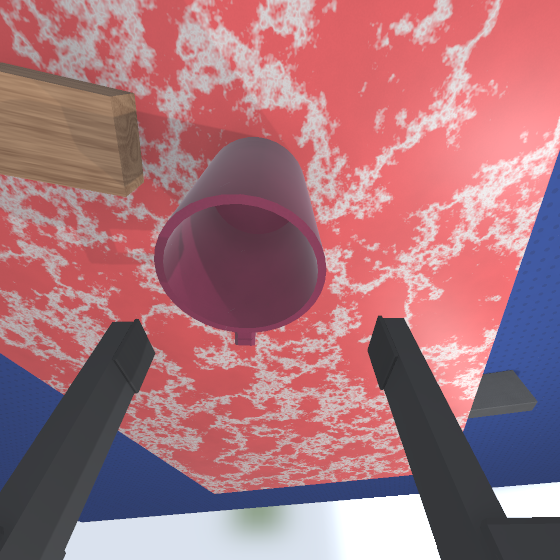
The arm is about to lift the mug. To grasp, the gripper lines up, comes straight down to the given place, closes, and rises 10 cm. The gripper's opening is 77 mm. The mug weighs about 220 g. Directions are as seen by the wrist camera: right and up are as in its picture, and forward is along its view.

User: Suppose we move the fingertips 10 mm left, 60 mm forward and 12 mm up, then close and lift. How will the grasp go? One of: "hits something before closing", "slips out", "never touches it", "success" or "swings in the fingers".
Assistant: success

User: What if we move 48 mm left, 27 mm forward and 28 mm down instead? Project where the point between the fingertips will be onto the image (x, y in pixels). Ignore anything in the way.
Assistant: [156, 386]

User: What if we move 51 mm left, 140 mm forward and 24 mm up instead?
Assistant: [213, 273]

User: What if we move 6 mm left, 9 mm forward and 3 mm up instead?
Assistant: [246, 321]

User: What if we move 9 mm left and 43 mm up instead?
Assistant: [235, 210]
